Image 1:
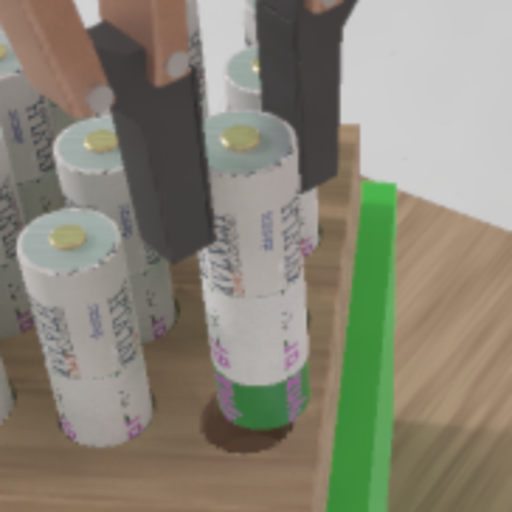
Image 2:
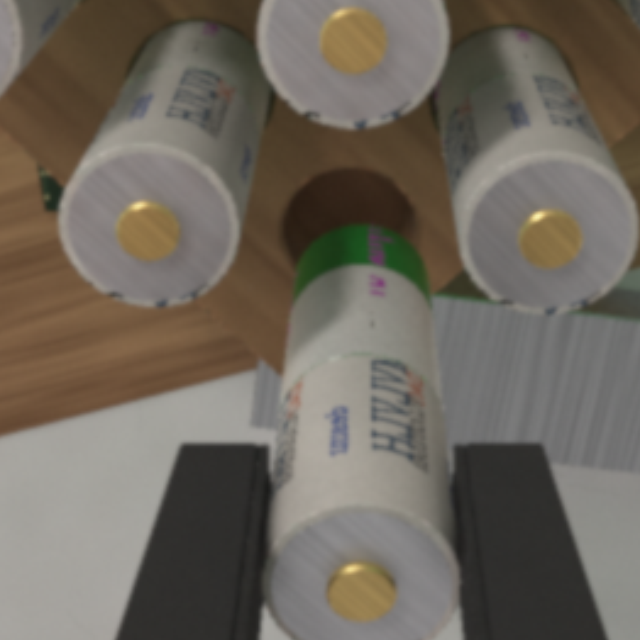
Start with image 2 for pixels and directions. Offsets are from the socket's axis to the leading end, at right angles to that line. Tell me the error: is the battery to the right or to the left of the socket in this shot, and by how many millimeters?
To the right, 2 millimeters
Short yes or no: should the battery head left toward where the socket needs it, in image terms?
Yes
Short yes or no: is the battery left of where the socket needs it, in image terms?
No
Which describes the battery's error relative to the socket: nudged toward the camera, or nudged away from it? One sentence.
It's nudged away from the camera.
